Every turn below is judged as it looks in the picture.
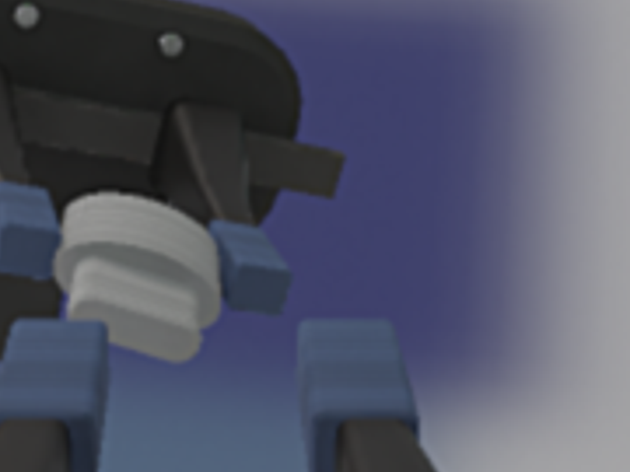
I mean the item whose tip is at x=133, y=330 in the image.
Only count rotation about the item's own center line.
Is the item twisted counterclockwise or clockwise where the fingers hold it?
clockwise
